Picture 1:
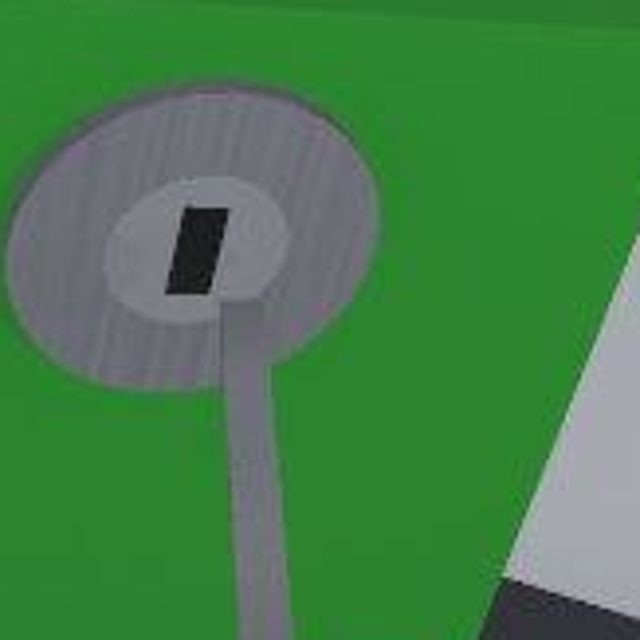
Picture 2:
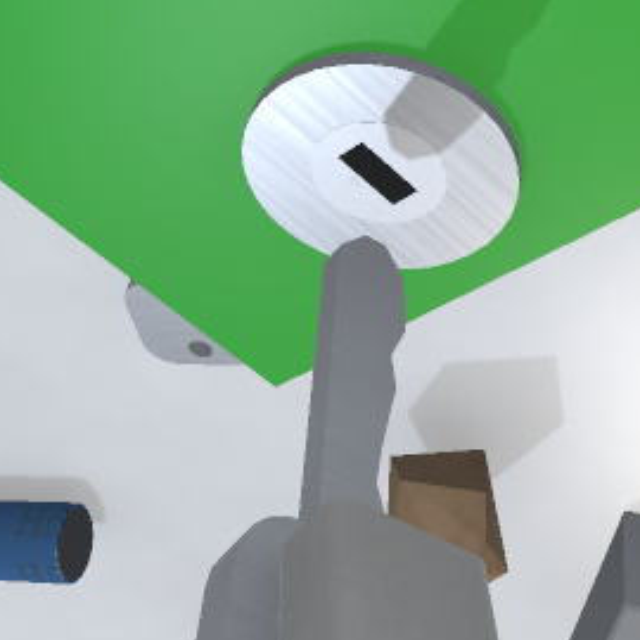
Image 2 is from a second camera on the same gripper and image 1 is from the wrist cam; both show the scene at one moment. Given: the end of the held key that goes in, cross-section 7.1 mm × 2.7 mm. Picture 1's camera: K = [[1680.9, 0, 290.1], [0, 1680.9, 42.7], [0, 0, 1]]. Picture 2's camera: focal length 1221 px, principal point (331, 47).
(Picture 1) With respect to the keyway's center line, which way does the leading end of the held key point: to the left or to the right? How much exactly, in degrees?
9° right
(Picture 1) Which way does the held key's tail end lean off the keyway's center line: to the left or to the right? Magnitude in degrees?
9° left
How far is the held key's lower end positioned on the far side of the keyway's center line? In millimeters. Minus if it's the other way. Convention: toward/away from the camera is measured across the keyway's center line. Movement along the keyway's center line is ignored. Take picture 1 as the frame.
-1
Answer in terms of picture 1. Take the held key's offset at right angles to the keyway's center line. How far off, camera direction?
1 mm too close to the camera.
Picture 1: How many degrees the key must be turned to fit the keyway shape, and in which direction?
12° clockwise
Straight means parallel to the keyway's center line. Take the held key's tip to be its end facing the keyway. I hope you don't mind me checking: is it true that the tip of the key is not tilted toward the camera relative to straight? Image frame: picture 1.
Yes
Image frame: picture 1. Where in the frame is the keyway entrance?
(197, 251)
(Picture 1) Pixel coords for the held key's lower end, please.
(239, 312)
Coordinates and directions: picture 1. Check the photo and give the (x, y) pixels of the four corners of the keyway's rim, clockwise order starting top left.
(184, 206), (230, 207), (209, 293), (164, 293)
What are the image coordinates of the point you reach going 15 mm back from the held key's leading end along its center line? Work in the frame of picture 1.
(253, 480)
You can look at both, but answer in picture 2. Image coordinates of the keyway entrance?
(378, 173)
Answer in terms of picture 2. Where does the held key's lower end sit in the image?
(367, 249)
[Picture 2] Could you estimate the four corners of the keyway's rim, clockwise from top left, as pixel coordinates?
(337, 156), (362, 141), (418, 190), (393, 204)
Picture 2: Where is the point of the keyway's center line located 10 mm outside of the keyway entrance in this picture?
(360, 252)
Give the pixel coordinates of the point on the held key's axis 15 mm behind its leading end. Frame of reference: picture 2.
(360, 373)
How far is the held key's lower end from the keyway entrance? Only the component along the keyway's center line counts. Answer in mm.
8 mm
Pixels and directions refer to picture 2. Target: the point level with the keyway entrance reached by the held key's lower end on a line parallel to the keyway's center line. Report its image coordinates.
(380, 186)
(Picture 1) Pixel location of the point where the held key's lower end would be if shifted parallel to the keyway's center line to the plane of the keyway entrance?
(214, 235)
